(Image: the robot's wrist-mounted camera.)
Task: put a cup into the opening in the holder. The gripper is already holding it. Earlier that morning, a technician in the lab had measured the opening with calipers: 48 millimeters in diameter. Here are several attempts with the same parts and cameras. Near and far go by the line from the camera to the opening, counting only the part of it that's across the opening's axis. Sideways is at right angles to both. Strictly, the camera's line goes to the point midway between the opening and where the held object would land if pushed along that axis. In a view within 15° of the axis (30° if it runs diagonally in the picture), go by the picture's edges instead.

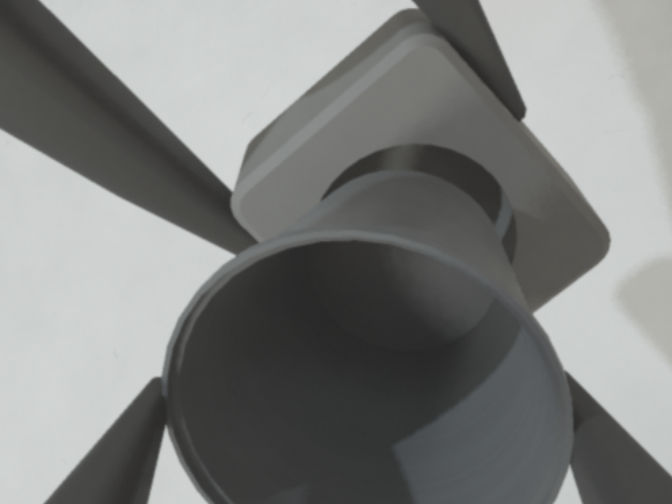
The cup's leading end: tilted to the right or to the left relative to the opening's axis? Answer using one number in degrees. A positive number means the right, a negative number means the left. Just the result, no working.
11

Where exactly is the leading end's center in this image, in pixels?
x=402, y=264

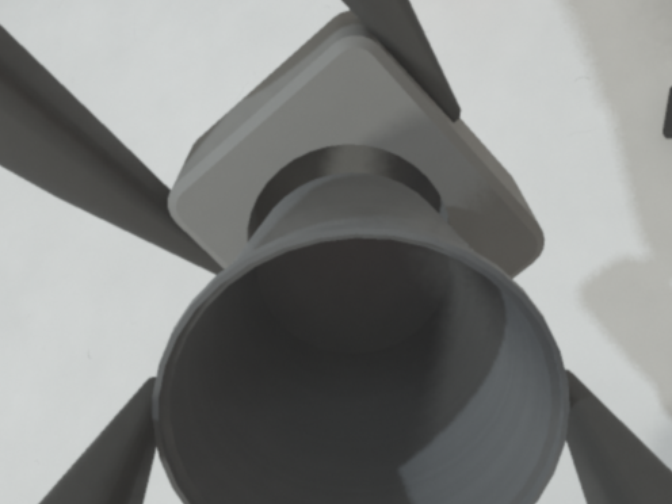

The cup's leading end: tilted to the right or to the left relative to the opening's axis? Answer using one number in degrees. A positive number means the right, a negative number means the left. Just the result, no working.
0

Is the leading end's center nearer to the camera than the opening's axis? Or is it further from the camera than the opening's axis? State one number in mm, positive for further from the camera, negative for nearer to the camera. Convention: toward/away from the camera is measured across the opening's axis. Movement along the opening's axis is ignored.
0.8

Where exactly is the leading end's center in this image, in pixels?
x=353, y=266

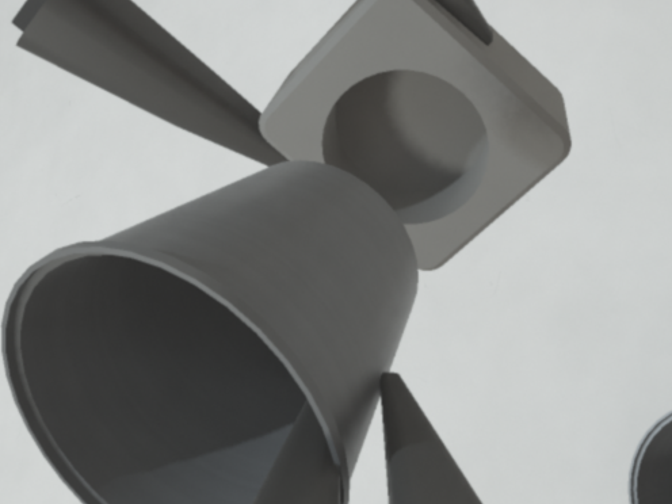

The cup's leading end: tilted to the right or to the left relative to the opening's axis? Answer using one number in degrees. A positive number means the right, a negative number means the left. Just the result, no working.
16

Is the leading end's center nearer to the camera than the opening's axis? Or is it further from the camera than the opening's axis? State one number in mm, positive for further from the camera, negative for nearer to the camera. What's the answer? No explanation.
-1.7

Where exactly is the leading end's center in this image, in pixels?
x=322, y=255

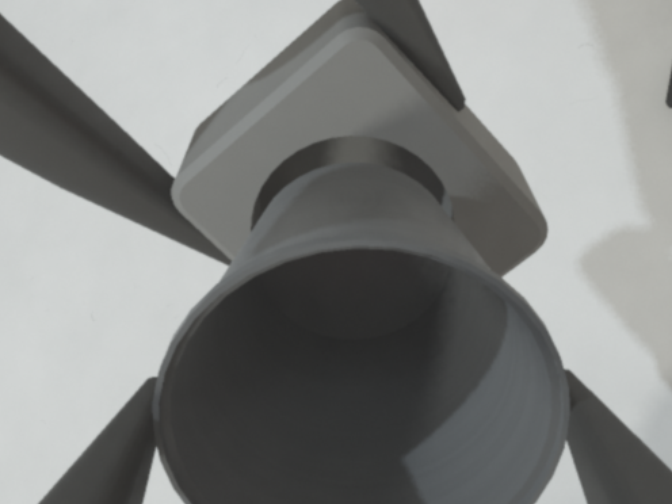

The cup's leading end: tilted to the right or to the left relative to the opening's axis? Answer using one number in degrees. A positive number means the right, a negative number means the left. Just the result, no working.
0

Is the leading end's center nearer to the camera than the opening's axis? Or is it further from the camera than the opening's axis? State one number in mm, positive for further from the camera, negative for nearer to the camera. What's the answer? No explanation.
-0.8

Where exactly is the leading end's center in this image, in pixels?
x=354, y=255

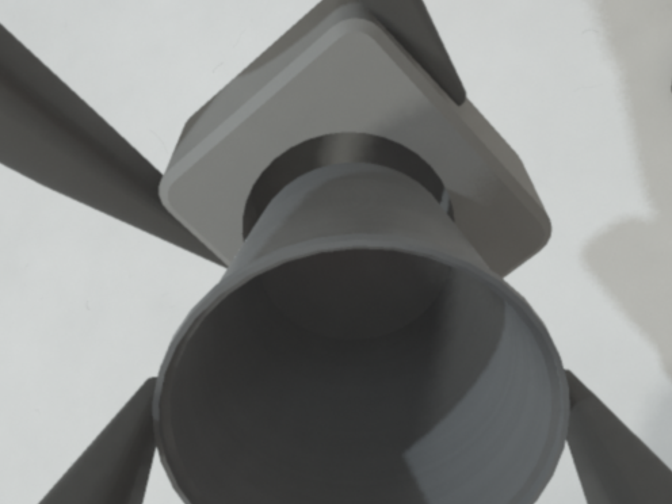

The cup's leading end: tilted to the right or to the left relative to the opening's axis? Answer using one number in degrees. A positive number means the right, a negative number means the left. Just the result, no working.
0

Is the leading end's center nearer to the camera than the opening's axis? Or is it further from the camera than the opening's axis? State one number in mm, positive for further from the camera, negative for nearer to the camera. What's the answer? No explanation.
3.1

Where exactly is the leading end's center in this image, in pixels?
x=353, y=255

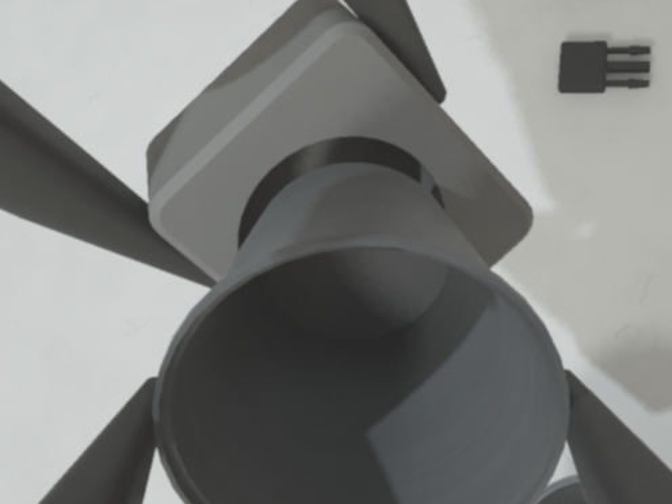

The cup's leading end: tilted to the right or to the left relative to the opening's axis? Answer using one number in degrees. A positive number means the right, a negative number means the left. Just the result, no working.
11

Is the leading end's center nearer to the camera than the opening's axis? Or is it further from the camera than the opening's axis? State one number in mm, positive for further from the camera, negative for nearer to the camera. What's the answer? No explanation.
2.6

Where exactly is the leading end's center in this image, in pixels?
x=353, y=255

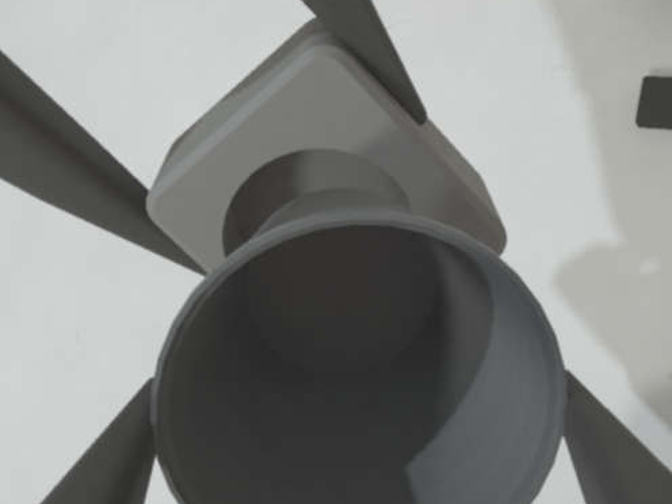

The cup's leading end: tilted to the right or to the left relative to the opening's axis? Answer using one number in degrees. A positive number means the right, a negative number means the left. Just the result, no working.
-2

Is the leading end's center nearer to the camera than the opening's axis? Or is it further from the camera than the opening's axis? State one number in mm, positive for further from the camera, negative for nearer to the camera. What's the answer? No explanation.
0.6

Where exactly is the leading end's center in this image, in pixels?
x=341, y=283

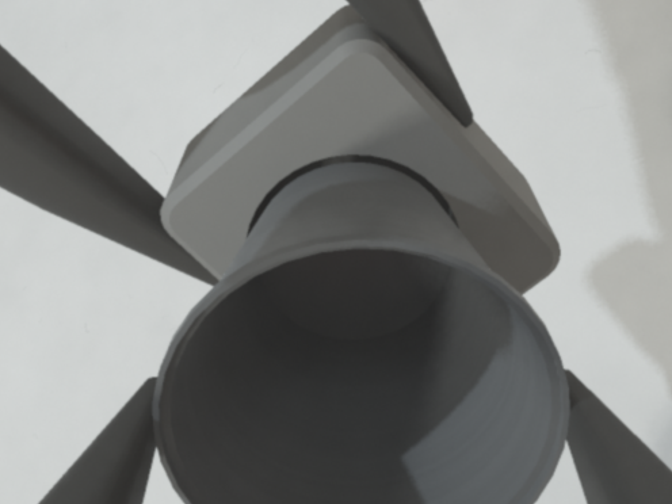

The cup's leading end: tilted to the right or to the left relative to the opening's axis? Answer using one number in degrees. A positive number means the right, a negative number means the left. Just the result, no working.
0

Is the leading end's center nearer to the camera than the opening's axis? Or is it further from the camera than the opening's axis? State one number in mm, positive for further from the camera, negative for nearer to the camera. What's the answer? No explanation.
0.0

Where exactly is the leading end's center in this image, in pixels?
x=353, y=255
